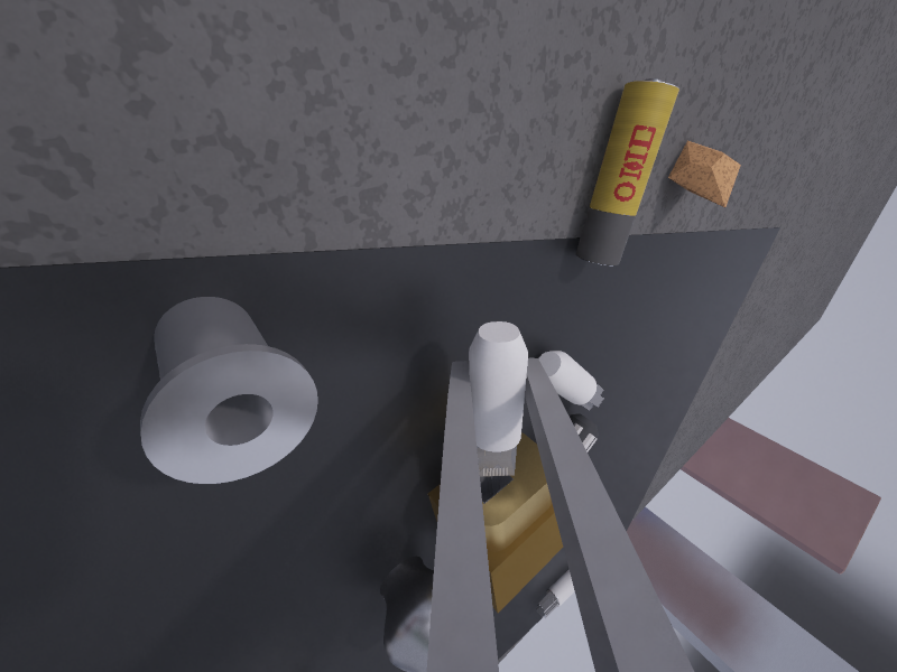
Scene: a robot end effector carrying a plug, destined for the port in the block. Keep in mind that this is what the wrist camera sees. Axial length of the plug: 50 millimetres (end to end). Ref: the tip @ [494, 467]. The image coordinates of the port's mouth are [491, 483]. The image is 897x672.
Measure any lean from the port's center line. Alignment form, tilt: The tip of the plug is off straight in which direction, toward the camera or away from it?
The tip is off straight by 4° toward the camera.
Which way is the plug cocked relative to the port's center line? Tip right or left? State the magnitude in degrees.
6° left
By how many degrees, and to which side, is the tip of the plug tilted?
6° to the left
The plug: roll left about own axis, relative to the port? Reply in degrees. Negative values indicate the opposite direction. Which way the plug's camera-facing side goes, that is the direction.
36
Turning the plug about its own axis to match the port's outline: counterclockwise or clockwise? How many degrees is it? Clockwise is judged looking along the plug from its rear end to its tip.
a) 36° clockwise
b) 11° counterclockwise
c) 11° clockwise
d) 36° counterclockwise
d
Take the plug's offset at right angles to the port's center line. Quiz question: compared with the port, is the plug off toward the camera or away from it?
Away from it
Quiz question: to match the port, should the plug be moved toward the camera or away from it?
Toward it
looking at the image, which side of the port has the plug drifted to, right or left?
right
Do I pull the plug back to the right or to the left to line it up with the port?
left
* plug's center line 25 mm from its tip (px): [496, 409]
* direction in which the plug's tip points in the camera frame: [0.04, 0.83, 0.55]
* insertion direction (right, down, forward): [0.14, 0.78, 0.61]
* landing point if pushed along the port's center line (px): [495, 479]
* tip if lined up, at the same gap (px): [489, 470]
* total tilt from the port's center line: 7°
